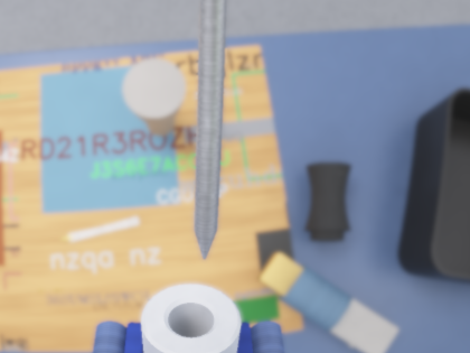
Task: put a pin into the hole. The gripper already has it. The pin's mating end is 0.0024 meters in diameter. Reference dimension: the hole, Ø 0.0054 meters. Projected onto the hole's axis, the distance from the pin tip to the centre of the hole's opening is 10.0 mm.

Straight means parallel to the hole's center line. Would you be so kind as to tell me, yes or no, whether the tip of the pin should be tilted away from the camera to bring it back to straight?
Yes
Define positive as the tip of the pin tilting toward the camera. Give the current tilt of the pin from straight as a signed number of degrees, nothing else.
10
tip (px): x=204, y=258
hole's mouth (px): x=191, y=317
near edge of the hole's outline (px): x=190, y=335
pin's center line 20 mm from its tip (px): x=211, y=68
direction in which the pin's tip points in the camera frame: [-0.02, 0.98, 0.20]
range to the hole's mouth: 5.8 cm
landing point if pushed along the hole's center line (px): x=201, y=317
